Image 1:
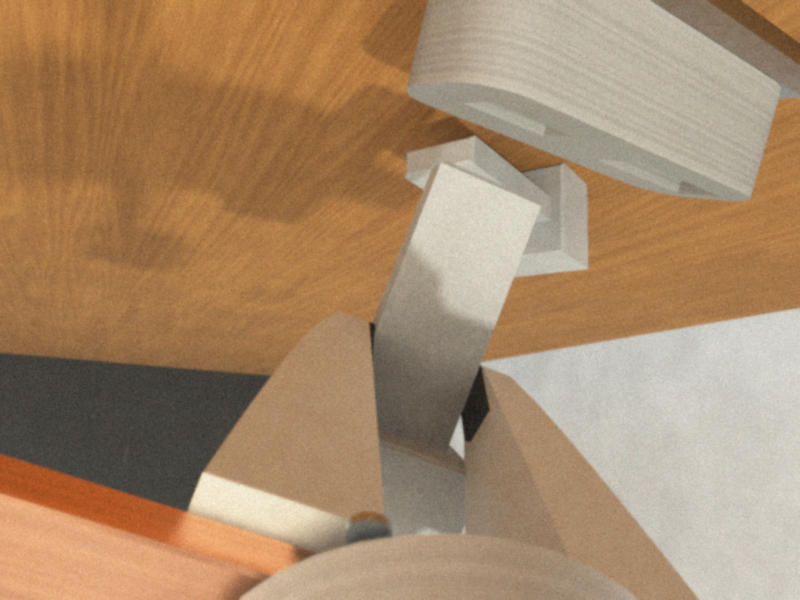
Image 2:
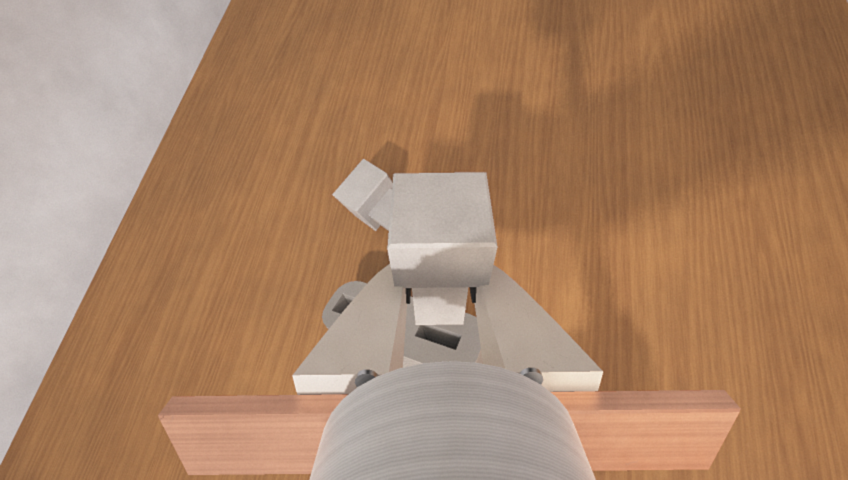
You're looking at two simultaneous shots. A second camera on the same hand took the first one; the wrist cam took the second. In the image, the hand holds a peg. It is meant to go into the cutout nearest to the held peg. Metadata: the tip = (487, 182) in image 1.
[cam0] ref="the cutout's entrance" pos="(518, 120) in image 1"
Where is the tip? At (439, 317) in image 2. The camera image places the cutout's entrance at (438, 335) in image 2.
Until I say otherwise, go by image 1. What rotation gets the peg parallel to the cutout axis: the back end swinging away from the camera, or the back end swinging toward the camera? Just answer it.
away

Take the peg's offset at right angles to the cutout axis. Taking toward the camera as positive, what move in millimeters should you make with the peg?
1.7 mm

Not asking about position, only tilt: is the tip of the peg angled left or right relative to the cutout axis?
right

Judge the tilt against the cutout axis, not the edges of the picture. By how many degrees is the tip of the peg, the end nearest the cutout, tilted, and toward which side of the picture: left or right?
7° to the right

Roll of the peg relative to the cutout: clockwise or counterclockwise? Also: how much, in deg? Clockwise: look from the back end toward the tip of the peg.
24° counterclockwise

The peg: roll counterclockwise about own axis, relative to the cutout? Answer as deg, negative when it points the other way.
24

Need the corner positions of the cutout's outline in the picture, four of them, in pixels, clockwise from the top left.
(463, 103), (490, 101), (572, 136), (543, 136)

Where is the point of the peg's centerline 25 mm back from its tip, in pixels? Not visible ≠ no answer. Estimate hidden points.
(446, 289)

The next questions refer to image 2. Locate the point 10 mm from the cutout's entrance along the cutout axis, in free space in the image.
(435, 326)

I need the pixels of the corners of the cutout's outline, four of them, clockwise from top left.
(421, 321), (462, 335), (455, 350), (414, 336)

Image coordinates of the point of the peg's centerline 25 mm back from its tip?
(439, 293)

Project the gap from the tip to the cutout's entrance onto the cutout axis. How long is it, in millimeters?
14.2 mm

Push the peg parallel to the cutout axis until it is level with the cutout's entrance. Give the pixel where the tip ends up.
(442, 330)

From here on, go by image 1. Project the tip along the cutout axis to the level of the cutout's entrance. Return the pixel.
(503, 118)

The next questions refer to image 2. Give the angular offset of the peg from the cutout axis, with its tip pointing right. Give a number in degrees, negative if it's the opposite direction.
-7

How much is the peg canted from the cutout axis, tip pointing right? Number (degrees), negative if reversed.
-7

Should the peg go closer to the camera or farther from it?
Closer
